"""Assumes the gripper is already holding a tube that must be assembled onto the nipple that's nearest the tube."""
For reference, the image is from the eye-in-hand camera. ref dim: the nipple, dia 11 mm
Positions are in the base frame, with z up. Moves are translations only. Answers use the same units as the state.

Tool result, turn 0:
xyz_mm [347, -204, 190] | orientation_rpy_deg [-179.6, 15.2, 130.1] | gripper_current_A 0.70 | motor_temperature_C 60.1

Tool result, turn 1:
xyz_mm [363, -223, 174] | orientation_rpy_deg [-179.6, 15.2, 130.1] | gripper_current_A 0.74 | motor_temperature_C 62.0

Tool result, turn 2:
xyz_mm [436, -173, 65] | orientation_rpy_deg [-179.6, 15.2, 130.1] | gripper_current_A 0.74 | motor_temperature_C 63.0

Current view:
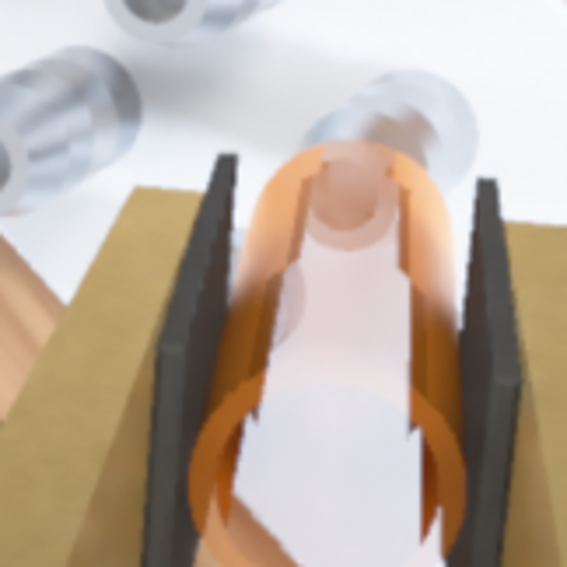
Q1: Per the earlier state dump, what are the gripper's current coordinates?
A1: [436, -173, 65]
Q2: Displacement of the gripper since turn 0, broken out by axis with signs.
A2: [89, 31, -125]
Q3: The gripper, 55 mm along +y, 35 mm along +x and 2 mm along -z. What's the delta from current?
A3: [35, 55, -2]
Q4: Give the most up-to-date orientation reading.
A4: [-179.6, 15.2, 130.1]
